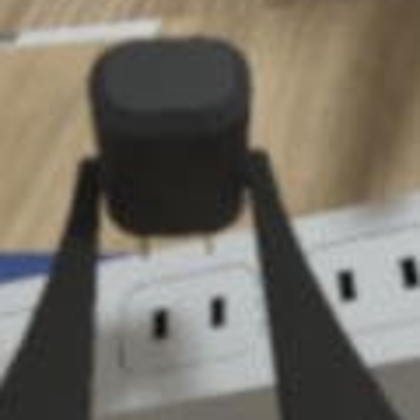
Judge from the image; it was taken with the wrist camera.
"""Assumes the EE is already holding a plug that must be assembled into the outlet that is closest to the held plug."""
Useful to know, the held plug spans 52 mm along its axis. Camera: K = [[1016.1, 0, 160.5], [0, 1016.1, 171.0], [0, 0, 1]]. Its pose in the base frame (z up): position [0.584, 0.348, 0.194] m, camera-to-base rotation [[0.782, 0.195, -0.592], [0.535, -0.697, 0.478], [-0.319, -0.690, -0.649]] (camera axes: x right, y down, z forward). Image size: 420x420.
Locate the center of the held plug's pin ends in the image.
(177, 244)

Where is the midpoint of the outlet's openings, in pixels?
(188, 318)

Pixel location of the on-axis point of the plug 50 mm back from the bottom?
(169, 82)

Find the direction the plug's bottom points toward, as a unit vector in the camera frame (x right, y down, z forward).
[0.04, 0.58, 0.82]

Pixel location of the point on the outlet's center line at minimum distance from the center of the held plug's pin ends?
(161, 264)

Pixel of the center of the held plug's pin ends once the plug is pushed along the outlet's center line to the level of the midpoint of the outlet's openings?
(203, 298)

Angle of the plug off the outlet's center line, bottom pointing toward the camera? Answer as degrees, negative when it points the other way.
-17

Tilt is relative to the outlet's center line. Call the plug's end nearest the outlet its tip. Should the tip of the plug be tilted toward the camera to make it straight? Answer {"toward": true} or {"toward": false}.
{"toward": true}

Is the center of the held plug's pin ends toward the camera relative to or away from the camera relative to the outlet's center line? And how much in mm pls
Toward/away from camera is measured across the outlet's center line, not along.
away, 3 mm

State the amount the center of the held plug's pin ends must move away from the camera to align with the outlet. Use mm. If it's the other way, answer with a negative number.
-3

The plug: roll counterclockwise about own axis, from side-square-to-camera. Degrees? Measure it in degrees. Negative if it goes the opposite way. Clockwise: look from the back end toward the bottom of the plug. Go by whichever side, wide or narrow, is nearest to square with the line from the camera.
0

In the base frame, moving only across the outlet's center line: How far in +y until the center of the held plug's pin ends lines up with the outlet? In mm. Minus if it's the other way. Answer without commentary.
-6

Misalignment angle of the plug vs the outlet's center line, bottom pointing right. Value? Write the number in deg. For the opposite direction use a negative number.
-11

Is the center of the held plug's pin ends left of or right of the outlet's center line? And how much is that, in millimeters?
right, 5 mm

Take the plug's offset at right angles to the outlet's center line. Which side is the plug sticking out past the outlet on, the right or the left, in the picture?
right

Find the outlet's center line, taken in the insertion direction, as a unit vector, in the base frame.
[0.00, 0.00, -1.00]

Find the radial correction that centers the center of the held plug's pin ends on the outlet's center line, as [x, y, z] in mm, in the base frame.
[-0.2, -5.6, 0.0]

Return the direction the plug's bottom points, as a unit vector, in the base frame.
[-0.34, 0.01, -0.94]
